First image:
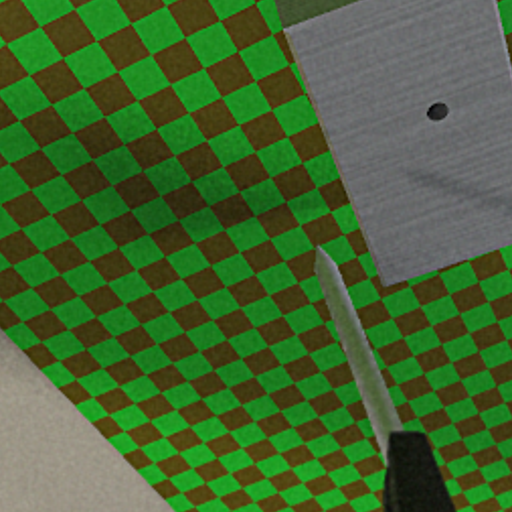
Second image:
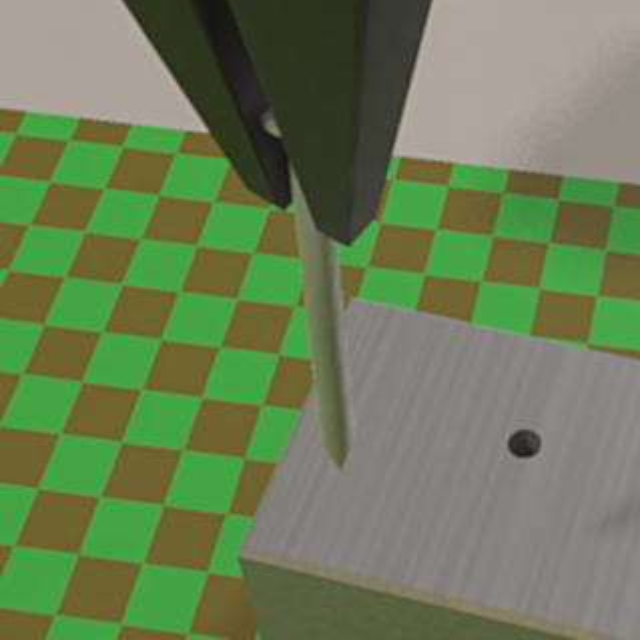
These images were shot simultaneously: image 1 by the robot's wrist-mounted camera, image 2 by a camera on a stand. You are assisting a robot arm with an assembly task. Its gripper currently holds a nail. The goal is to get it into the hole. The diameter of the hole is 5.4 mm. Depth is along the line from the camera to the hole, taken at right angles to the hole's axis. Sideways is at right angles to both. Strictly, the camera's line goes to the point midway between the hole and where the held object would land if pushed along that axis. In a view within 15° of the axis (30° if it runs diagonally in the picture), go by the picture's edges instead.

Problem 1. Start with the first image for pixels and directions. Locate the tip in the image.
(317, 246)

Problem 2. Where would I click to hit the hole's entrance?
(437, 112)

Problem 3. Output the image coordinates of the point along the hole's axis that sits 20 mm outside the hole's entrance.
(464, 157)

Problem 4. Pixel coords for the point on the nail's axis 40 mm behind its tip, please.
(386, 425)

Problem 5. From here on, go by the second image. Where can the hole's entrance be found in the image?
(524, 443)

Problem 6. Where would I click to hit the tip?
(341, 468)

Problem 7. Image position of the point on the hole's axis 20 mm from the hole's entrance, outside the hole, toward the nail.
(521, 370)

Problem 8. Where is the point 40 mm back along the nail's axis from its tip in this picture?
(318, 246)

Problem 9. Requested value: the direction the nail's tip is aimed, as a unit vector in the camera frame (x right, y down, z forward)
[-0.05, 0.72, 0.69]

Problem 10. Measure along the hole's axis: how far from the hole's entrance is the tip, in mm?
44.9 mm

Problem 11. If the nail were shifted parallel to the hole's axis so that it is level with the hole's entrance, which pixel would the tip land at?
(373, 633)

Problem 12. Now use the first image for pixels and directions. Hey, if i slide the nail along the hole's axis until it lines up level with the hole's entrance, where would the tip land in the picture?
(287, 123)

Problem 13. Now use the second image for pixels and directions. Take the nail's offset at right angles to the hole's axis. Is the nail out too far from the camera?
No

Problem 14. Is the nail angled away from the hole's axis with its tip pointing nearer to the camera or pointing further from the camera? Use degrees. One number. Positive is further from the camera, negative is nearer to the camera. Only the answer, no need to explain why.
-5

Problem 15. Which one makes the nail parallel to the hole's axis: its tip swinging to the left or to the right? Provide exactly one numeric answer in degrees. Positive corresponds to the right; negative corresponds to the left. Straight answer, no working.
2

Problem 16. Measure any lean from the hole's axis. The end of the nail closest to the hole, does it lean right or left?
It leans left.
